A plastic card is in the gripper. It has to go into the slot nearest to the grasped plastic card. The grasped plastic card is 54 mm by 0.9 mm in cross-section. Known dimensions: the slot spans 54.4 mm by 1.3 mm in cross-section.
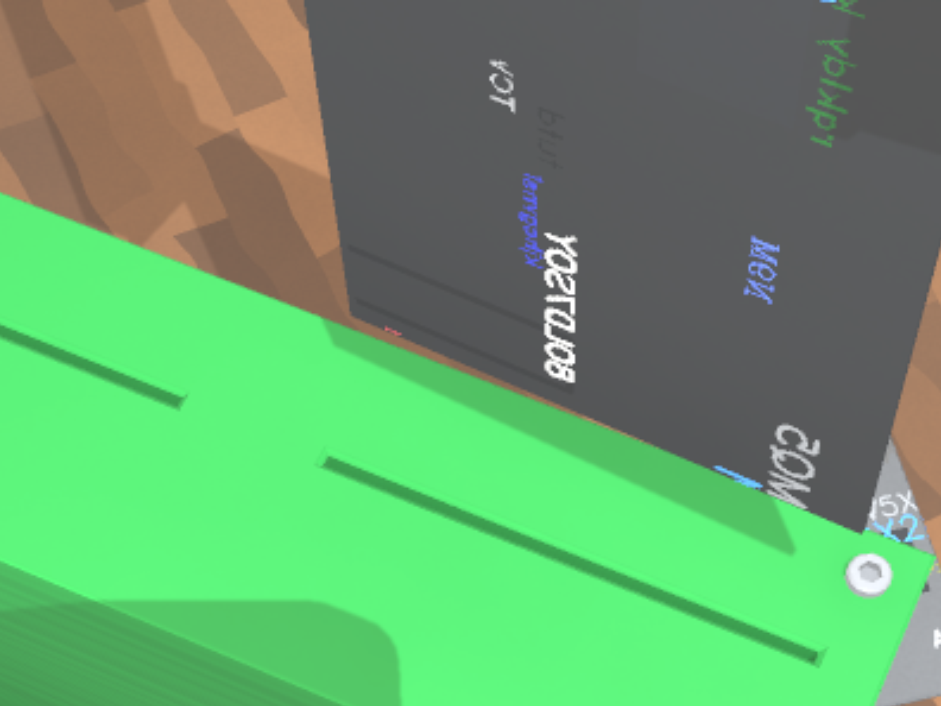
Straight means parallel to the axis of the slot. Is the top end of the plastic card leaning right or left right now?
Left

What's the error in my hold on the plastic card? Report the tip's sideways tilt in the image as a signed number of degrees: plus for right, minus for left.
3.7°

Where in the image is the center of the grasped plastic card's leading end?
(598, 418)

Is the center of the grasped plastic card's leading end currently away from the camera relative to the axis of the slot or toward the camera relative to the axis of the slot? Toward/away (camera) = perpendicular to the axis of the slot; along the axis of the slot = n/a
Away

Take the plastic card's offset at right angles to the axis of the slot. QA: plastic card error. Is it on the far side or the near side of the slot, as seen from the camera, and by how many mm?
Far side, 5.3 mm

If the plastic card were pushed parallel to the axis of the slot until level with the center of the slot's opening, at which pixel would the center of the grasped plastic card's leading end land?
(585, 510)

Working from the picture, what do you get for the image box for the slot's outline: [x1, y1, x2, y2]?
[331, 456, 810, 656]

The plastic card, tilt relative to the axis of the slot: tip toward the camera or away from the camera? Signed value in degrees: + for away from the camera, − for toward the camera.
-4.3

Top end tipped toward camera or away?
away

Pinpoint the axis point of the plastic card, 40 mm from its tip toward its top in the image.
(609, 83)

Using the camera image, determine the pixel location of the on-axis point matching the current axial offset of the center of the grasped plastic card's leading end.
(577, 465)

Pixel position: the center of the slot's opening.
(566, 554)

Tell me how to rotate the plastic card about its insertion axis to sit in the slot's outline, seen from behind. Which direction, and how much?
Counterclockwise, 5.4 degrees

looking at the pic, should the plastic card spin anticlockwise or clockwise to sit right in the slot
anticlockwise

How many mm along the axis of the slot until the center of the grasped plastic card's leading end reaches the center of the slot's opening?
16.9 mm
